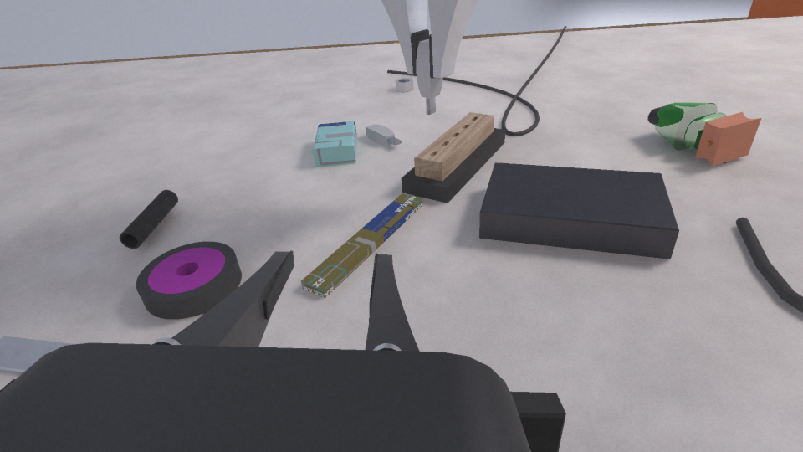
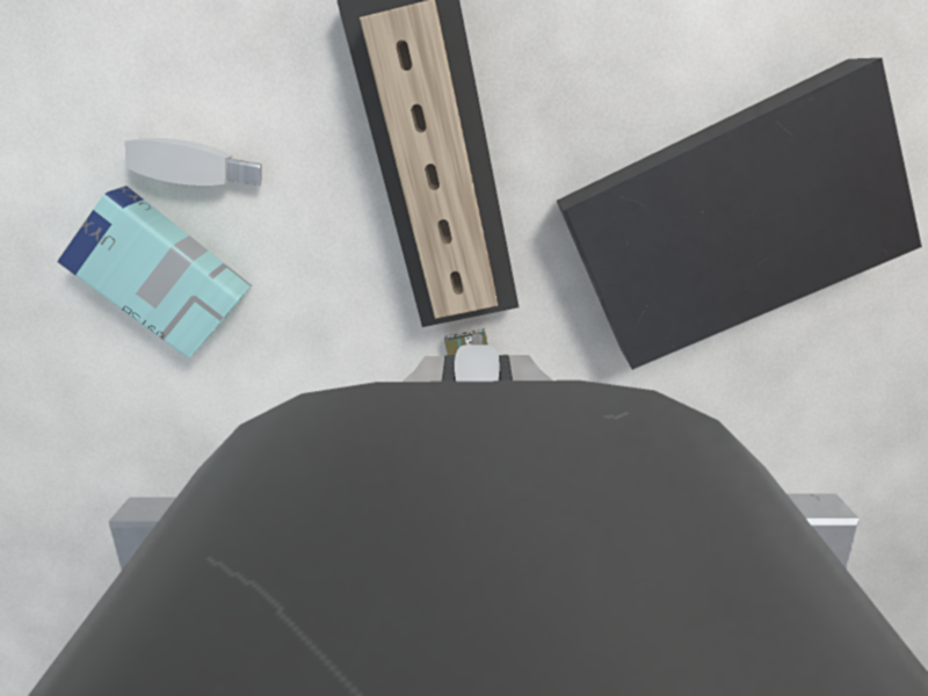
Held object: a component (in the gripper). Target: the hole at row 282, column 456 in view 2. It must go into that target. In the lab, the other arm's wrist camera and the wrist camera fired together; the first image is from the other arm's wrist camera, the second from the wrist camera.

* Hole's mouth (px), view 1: [434, 153]
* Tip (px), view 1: [431, 113]
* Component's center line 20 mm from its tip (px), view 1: [429, 74]
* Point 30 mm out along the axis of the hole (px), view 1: [432, 102]
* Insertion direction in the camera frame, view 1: [0.07, 0.83, 0.55]
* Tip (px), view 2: [476, 345]
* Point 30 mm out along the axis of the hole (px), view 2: [455, 322]
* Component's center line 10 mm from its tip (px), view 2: [476, 361]
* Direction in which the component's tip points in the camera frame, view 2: [0.02, -0.36, 0.93]
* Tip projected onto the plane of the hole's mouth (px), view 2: [474, 307]
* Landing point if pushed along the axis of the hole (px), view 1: [432, 160]
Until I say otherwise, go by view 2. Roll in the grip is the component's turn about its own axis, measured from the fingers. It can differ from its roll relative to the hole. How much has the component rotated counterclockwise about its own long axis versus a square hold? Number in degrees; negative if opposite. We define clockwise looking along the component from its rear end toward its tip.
0
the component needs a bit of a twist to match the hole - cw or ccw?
ccw
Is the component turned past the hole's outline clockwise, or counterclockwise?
clockwise
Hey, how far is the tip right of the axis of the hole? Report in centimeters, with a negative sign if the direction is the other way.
0.49
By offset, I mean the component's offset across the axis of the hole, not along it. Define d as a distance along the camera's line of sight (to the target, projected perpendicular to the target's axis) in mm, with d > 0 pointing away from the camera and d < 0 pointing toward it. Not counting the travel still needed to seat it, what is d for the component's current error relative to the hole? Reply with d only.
7.1
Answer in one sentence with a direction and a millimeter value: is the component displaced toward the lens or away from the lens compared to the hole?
It is displaced 7.1 mm away from the lens.
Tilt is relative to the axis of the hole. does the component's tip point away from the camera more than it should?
yes
